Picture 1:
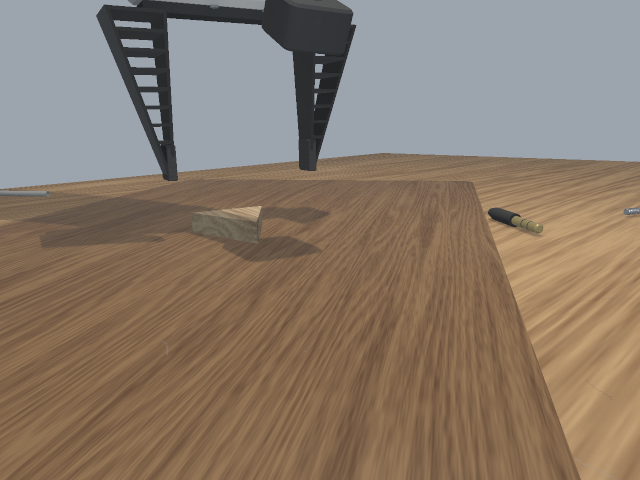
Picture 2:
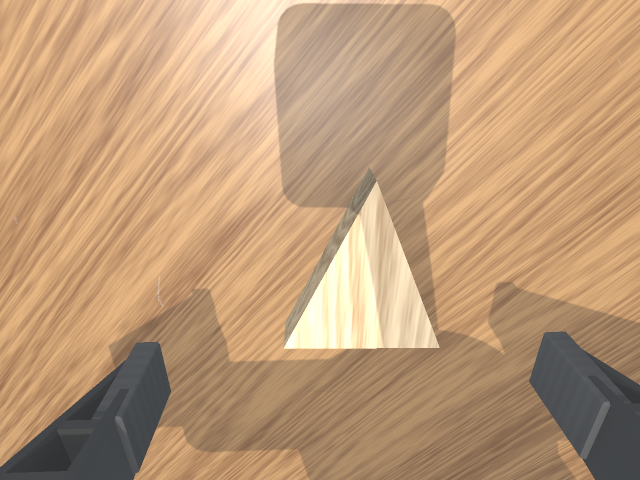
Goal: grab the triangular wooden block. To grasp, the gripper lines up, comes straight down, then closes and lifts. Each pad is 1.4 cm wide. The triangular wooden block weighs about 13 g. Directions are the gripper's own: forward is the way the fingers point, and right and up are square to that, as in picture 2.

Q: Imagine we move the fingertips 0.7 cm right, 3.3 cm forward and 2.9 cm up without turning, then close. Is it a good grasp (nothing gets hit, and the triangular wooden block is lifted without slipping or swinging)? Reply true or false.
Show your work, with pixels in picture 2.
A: Open fingertips: (209, 209) and (521, 203)
Their height above the table: 0.6 cm
Way in: clear.
The fingers overlap it by 0.8 cm from their tips.
Width at the pads: 1.5 cm
Once gripped, the pads press on it about 25° from head-on.
Weight: about 13 g
Center of mass: (363, 288), 2.8 cm horizontally from the middle of where it's gripped
The pads can hold that.
Answer: true

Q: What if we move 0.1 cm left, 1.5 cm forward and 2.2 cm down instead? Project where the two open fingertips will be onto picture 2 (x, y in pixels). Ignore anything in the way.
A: (192, 387) and (490, 378)

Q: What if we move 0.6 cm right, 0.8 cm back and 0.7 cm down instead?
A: (187, 412) and (572, 401)

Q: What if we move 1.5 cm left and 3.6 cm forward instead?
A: (155, 289) and (434, 282)
